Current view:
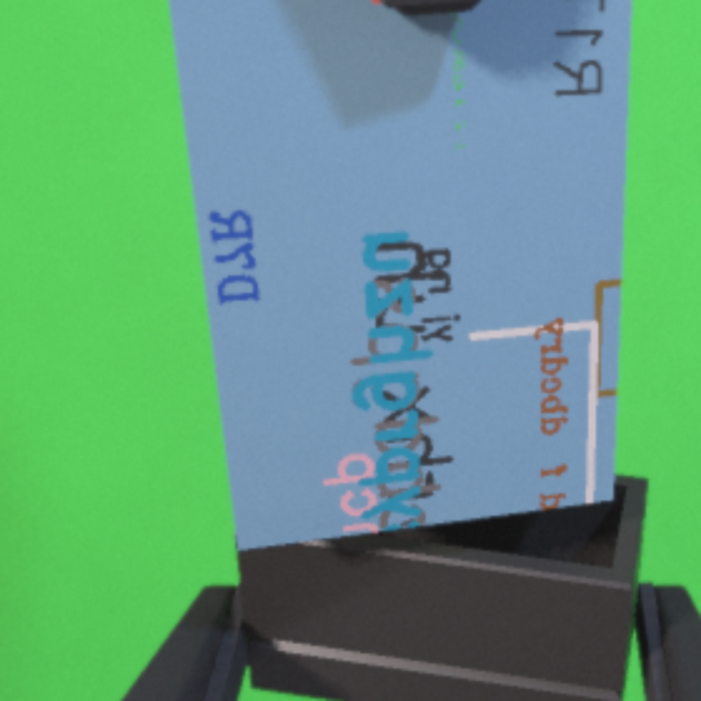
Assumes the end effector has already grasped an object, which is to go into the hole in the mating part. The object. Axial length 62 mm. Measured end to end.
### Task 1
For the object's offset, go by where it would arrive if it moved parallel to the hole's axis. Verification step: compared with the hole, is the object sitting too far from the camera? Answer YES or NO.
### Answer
NO
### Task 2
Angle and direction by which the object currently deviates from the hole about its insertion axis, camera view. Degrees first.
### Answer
22.3° counterclockwise
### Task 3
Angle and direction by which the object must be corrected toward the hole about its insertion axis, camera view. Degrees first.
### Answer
22.3° clockwise
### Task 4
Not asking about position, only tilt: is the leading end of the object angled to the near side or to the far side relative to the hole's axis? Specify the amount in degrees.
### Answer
3.0° to the near side
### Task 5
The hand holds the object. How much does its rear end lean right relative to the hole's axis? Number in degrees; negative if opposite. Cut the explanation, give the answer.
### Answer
-1.6
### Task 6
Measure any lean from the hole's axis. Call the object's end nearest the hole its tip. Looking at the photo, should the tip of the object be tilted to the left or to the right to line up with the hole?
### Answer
To the left.
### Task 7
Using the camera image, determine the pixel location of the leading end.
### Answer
(424, 487)
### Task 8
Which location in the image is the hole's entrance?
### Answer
(452, 502)
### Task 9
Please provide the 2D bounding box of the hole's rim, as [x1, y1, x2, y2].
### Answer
[264, 443, 627, 568]
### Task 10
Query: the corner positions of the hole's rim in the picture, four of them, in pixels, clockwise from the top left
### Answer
(310, 443), (627, 485), (612, 568), (264, 519)
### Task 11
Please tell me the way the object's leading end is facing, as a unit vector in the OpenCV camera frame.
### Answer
[-0.02, 0.91, 0.41]
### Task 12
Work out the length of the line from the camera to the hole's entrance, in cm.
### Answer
12.9 cm
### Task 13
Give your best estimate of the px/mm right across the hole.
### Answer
9.3
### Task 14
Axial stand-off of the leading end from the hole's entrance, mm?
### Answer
6.5 mm
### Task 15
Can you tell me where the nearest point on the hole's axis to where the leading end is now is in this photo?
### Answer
(452, 453)
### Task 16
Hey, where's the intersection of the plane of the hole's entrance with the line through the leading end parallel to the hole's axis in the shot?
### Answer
(425, 538)
